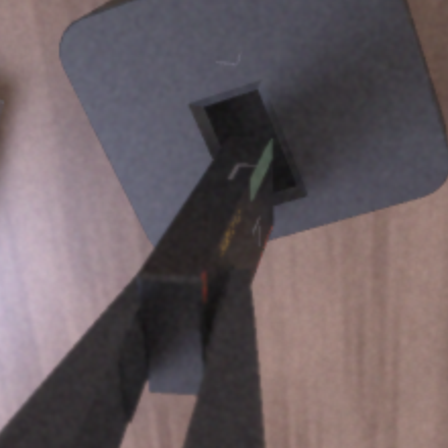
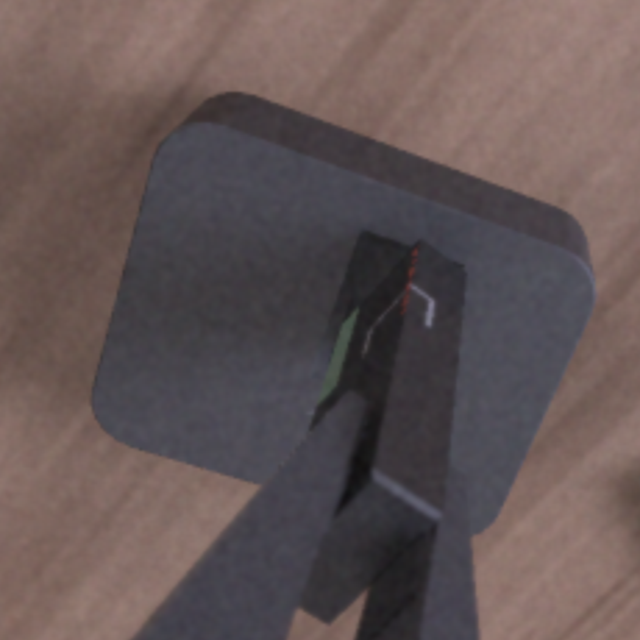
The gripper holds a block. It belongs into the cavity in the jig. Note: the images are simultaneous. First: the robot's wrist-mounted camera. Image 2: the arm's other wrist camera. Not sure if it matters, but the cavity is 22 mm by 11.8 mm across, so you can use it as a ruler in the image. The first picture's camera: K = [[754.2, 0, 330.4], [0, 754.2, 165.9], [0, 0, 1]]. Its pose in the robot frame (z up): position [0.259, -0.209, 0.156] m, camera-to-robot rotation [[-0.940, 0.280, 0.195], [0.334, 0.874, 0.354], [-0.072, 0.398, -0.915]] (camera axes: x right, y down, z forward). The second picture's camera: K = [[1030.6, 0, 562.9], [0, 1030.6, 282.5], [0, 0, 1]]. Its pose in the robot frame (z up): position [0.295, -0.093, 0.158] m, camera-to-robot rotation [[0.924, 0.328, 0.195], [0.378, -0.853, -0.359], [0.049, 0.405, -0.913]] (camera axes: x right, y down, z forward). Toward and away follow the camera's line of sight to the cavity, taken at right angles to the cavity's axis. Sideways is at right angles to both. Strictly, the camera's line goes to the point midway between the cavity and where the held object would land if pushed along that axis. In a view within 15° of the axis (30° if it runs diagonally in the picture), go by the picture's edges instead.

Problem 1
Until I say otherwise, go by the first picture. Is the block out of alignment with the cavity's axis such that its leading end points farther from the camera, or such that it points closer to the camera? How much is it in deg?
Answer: 1° farther

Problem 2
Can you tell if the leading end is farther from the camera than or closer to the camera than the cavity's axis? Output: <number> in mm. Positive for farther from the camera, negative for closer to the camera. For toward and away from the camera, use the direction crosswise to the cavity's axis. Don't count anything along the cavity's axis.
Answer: +5

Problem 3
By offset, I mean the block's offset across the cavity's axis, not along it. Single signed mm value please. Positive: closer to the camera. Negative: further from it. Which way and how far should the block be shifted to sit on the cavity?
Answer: 5

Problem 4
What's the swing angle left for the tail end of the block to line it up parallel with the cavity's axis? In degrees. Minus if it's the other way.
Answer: -2

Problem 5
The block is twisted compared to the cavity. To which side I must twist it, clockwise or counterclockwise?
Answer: Counterclockwise

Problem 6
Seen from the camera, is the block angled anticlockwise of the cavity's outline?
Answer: No

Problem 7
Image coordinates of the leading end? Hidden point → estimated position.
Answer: (252, 179)

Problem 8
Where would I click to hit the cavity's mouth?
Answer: (249, 150)

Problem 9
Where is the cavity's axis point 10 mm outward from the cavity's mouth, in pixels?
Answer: (240, 171)

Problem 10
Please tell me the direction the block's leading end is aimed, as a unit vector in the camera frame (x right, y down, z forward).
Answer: [0.09, -0.36, 0.93]

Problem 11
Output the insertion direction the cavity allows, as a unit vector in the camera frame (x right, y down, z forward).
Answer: [0.07, -0.40, 0.91]

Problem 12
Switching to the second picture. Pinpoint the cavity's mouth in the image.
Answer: (385, 322)

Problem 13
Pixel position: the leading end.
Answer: (404, 297)

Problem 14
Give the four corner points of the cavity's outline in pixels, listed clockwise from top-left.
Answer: (370, 245), (447, 272), (399, 393), (325, 370)

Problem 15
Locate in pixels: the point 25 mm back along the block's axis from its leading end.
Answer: (384, 388)

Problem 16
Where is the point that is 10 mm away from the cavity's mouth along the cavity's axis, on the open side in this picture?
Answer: (377, 353)

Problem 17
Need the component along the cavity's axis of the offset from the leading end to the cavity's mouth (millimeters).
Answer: 1

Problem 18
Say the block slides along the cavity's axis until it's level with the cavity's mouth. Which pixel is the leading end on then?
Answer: (405, 293)

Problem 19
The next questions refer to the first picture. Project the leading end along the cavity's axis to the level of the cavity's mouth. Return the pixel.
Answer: (253, 176)
